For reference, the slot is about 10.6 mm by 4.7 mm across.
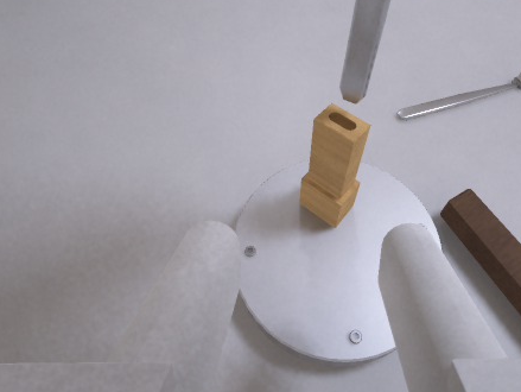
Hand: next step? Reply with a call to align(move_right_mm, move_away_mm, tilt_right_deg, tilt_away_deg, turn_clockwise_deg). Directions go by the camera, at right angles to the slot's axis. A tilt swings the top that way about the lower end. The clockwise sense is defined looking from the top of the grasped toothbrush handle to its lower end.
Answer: align(-1.3, -5.1, -1, -4, 12)

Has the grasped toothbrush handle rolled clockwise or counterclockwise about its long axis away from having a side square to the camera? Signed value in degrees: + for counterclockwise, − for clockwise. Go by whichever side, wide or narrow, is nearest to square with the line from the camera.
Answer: -13
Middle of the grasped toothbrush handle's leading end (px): (350,100)
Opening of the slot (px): (342,121)
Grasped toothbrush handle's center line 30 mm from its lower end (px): (369,13)
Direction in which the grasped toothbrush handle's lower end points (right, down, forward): [-0.12, 0.66, 0.74]
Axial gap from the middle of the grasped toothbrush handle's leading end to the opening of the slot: 5.4 mm
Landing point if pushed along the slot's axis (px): (348,111)
